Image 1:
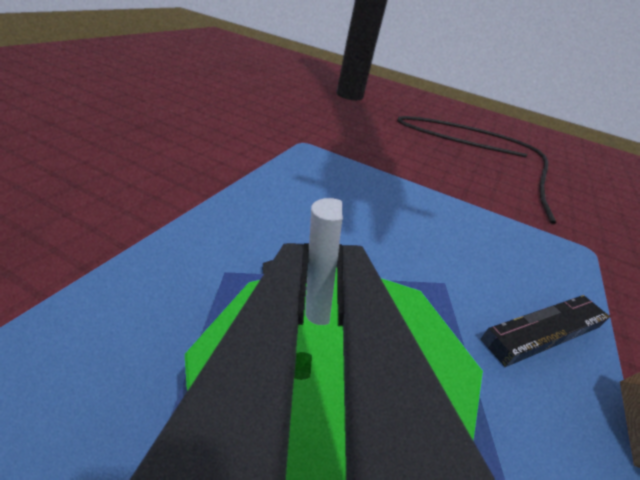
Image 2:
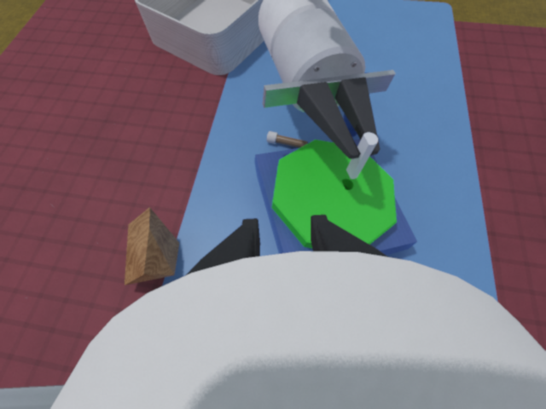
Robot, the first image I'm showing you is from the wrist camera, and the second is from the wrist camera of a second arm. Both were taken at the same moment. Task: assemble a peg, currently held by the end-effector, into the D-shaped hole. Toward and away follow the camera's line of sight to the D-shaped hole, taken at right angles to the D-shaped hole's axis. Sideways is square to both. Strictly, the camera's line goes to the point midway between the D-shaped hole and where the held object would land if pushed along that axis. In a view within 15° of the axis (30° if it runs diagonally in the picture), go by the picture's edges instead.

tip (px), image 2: [351, 173]
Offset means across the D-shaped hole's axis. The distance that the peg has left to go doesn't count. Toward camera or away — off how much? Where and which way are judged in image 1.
4.1 mm away from the camera.
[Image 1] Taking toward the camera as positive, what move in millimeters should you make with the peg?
4.1 mm
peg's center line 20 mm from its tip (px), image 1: [324, 274]
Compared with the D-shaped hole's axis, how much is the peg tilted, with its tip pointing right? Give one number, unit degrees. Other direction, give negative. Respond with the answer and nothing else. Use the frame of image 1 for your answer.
-3
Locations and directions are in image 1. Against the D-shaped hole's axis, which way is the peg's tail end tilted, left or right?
right
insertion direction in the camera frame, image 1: [-0.02, 0.79, 0.62]
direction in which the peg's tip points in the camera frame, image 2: [-0.06, 0.46, 0.89]
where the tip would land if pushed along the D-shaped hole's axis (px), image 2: [342, 189]
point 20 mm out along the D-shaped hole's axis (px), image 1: [301, 334]
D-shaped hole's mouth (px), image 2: [347, 184]
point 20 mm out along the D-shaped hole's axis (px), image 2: [354, 172]
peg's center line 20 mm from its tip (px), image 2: [358, 159]
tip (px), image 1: [320, 313]
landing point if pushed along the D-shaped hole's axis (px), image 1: [319, 356]
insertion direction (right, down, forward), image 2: [-0.10, 0.47, 0.88]
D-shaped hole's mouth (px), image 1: [301, 365]
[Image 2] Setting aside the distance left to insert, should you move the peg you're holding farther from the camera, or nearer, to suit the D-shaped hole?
Farther
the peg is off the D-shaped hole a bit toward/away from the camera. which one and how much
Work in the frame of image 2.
toward, 8.2 mm
